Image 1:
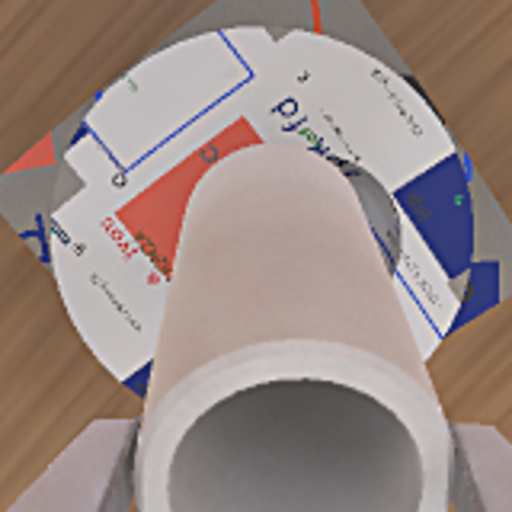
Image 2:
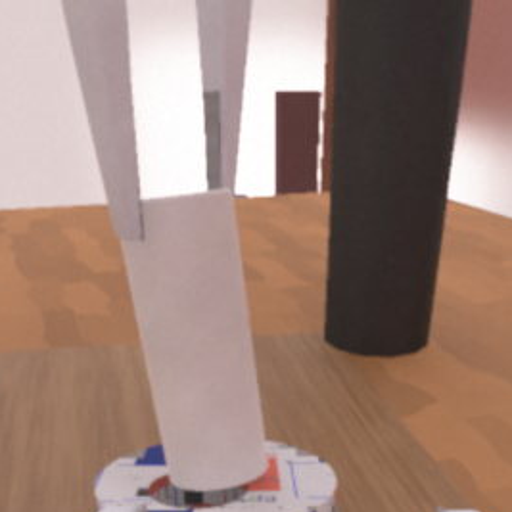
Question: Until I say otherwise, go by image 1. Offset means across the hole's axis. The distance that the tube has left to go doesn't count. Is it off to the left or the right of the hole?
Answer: left
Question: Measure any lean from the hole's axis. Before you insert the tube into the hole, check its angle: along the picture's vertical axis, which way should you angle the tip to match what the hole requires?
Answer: Down
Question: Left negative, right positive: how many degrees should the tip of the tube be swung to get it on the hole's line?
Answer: 3.1°
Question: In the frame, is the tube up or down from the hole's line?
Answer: It's up from the line in the frame.
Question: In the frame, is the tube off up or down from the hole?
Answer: up
